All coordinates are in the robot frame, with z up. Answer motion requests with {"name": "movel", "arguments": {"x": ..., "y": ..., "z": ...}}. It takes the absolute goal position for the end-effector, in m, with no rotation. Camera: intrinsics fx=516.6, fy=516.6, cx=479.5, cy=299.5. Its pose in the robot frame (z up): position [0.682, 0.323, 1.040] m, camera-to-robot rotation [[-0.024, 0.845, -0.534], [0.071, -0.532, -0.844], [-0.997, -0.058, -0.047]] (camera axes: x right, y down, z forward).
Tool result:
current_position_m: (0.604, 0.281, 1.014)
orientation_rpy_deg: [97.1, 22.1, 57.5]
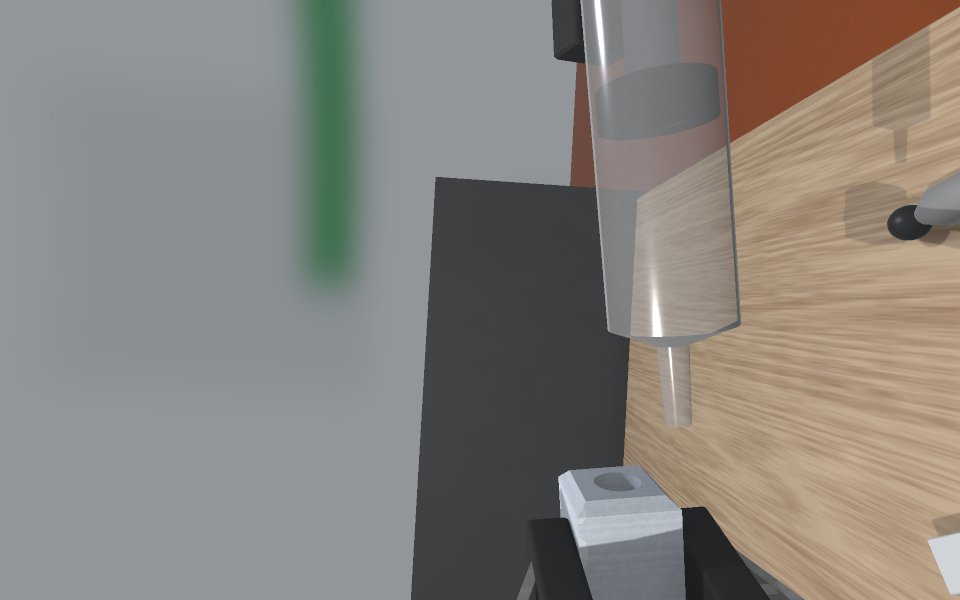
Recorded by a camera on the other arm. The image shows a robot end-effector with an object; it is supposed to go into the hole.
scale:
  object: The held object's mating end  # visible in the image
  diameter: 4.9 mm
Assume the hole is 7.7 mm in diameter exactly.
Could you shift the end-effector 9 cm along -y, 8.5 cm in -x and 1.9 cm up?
{"name": "movel", "arguments": {"x": 0.519, "y": 0.191, "z": 1.033}}
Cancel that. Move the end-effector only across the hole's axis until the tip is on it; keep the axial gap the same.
{"name": "movel", "arguments": {"x": 0.603, "y": 0.277, "z": 1.023}}
